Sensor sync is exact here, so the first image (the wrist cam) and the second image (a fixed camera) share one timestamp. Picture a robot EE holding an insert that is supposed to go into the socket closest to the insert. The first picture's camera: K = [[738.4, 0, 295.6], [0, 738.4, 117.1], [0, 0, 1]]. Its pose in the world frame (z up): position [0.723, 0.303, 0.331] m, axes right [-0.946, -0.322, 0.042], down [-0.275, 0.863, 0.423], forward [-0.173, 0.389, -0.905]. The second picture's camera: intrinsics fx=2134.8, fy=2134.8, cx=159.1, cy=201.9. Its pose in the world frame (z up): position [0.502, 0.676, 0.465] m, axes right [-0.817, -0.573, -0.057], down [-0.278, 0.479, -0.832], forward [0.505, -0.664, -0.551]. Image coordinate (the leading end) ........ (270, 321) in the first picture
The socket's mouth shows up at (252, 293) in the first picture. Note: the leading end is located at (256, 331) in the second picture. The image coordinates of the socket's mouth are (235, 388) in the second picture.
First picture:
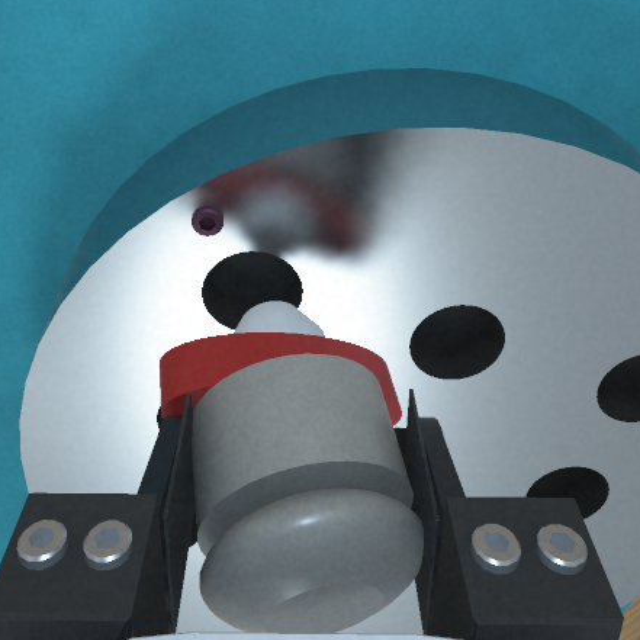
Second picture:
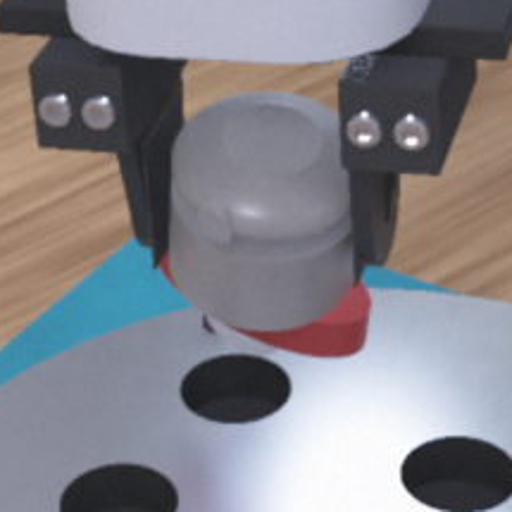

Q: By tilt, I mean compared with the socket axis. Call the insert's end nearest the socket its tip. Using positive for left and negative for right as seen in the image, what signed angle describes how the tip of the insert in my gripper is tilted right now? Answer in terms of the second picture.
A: 4°
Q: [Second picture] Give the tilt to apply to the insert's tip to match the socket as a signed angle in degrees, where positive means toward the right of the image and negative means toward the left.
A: +4°
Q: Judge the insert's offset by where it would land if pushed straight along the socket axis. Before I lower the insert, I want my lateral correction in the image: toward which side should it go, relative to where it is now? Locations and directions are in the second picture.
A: The left.
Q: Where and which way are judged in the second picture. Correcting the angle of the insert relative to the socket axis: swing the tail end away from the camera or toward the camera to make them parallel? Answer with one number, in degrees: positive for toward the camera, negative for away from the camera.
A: -13
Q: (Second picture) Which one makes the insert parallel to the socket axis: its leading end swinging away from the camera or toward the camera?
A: Toward
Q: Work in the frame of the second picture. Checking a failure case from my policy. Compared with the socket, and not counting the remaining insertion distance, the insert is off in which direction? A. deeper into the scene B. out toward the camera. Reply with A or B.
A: A
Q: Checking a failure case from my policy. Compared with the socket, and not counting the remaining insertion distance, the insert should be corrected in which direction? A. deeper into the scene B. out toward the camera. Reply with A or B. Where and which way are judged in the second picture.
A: B
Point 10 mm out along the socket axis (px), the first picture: (252, 323)
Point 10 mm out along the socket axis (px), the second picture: (234, 348)
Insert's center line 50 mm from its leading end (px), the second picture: (270, 152)
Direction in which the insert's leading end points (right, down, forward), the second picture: [-0.02, 0.69, 0.73]
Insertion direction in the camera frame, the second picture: [0.06, 0.83, 0.55]
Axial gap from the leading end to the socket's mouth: 12.6 mm
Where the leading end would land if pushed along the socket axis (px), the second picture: (258, 382)
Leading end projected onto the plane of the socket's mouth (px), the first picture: (269, 282)
